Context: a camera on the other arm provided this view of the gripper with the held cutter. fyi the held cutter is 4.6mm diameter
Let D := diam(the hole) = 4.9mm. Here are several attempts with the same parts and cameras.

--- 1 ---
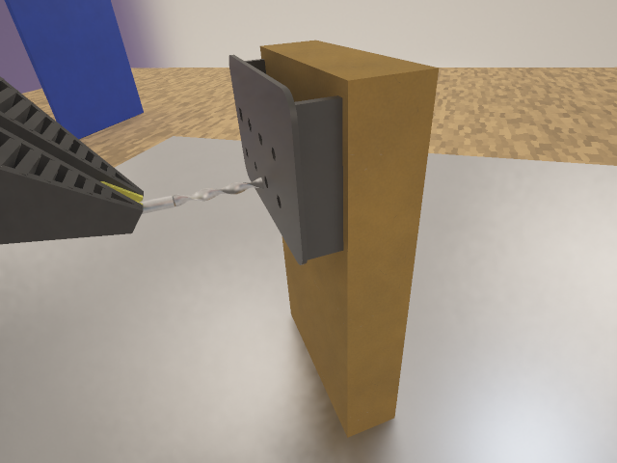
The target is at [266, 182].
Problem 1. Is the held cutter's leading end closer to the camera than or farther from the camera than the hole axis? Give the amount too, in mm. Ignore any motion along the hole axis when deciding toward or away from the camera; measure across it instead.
0.0 mm

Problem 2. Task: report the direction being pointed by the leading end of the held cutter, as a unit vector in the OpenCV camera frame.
[0.94, -0.23, 0.26]

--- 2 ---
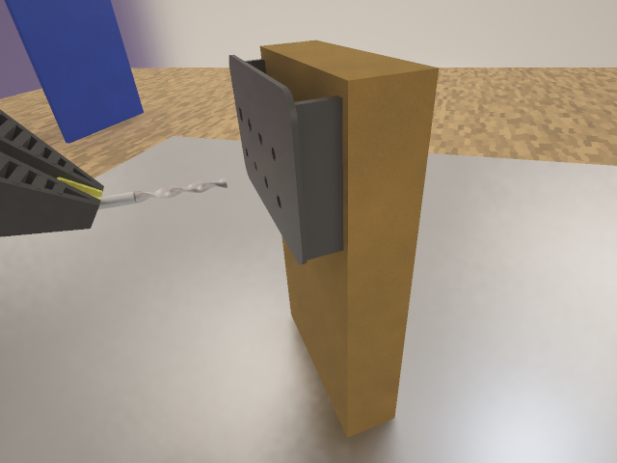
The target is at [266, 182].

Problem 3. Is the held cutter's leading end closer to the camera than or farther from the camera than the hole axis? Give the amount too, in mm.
farther, 6.1 mm

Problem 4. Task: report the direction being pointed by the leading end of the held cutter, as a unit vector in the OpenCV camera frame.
[0.93, -0.20, 0.31]

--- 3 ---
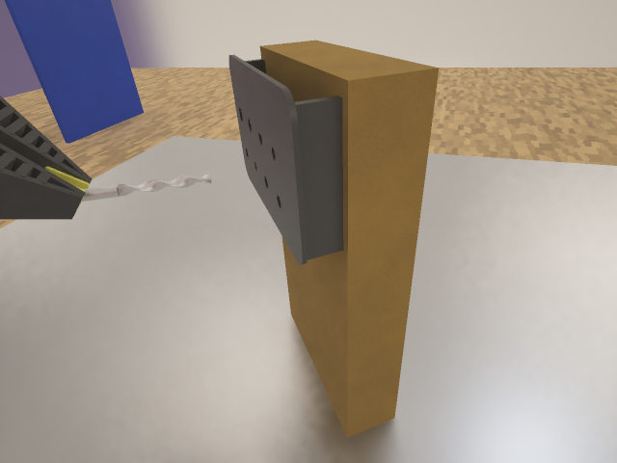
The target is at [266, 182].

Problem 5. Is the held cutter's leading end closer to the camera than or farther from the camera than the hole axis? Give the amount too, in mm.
farther, 6.7 mm

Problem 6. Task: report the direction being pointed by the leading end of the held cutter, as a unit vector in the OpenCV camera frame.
[0.96, -0.17, 0.22]

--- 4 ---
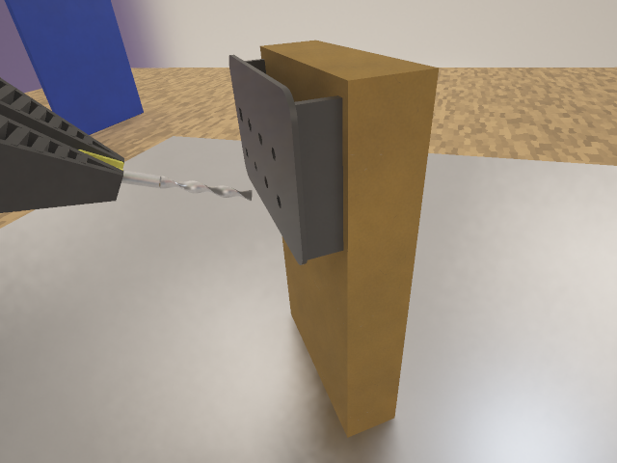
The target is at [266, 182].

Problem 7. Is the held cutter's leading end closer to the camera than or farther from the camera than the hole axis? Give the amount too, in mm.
farther, 1.8 mm

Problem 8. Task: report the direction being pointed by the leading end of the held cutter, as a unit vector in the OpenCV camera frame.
[0.92, 0.11, 0.37]

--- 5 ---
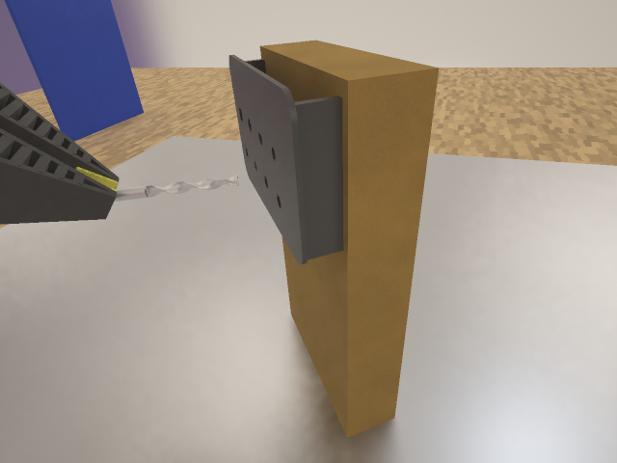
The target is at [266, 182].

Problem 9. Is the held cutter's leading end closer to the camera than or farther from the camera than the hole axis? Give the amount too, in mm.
closer, 1.2 mm

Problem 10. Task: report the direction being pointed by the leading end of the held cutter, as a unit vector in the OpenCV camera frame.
[0.99, -0.14, 0.09]

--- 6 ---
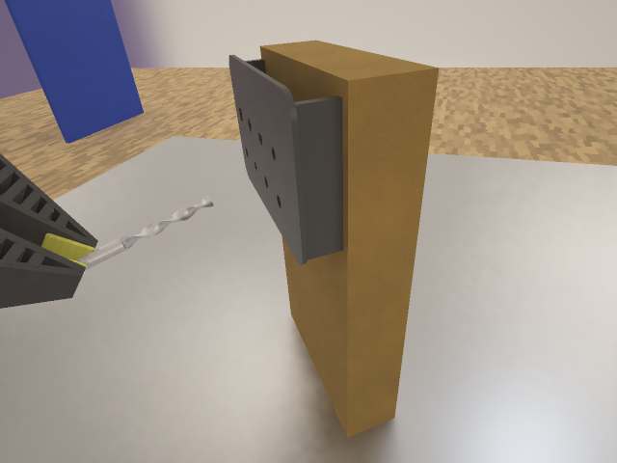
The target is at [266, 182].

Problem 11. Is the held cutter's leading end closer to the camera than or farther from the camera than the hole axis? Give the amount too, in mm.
farther, 0.1 mm

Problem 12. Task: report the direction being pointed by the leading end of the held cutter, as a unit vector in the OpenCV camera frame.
[0.80, -0.47, 0.37]

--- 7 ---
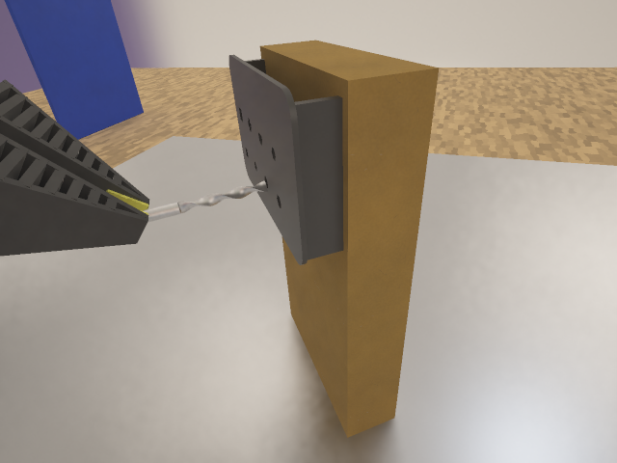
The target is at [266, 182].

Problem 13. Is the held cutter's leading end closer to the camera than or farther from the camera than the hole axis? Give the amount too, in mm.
farther, 0.8 mm

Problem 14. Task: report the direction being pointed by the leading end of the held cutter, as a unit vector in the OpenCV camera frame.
[0.91, -0.28, 0.31]

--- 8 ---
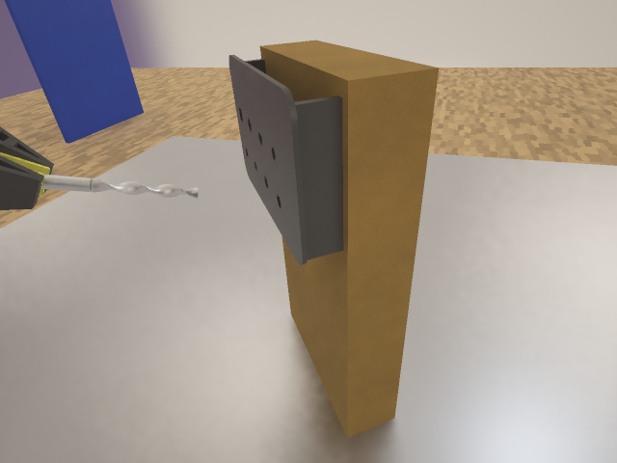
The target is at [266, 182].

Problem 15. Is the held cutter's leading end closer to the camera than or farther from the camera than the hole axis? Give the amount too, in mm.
closer, 3.0 mm

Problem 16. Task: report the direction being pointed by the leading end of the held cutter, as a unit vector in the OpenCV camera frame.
[0.90, 0.03, 0.43]
